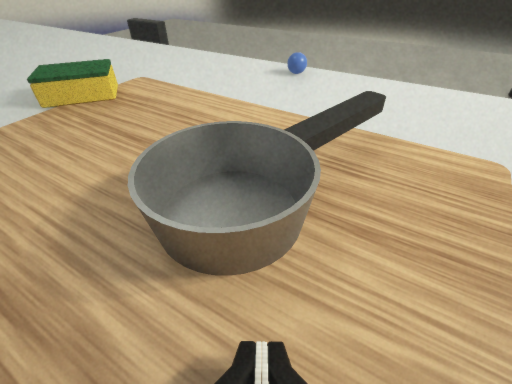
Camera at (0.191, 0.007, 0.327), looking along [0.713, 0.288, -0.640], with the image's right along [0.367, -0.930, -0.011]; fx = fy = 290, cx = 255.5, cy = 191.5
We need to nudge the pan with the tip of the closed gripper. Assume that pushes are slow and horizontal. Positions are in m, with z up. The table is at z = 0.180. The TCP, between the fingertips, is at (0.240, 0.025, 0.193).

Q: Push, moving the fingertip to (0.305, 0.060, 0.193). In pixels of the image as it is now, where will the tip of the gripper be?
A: (246, 228)

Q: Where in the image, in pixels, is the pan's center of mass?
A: (241, 189)

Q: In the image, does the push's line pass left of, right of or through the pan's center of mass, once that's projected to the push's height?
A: Through it

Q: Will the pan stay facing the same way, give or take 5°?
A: Yes.
